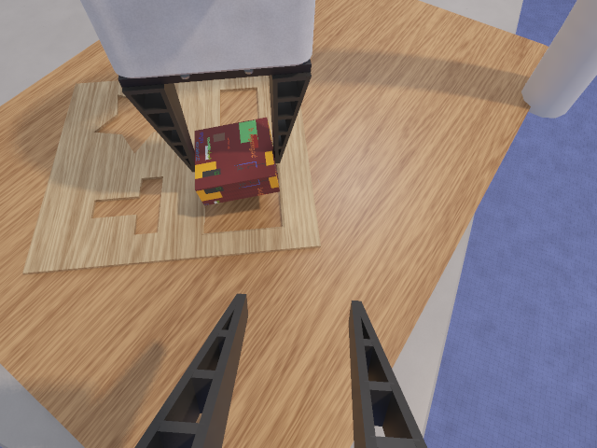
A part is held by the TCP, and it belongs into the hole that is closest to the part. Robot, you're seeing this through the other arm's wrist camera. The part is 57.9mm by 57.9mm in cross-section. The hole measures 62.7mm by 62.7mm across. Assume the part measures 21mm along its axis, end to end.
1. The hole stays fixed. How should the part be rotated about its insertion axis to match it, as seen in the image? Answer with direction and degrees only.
clockwise 3 degrees
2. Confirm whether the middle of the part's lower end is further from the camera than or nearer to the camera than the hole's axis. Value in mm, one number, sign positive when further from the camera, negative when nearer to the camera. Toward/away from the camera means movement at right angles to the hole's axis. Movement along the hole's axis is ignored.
9
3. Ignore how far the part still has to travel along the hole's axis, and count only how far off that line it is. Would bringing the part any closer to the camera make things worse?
No
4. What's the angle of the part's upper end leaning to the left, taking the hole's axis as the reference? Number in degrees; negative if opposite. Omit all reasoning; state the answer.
5
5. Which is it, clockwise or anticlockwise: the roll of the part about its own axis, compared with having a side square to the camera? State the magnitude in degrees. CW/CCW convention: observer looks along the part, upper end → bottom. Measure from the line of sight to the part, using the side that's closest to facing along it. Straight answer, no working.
clockwise, 12 deg
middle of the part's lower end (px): (239, 168)
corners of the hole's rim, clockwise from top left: (205, 169), (276, 163), (282, 225), (203, 232)
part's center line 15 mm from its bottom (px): (234, 156)
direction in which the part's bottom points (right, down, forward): [0.10, 0.50, 0.86]
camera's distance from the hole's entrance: 31.5 cm
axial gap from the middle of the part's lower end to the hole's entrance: 24 mm
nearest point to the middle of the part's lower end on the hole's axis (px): (237, 179)
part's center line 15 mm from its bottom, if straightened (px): (236, 156)
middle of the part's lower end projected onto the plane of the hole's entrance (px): (243, 186)
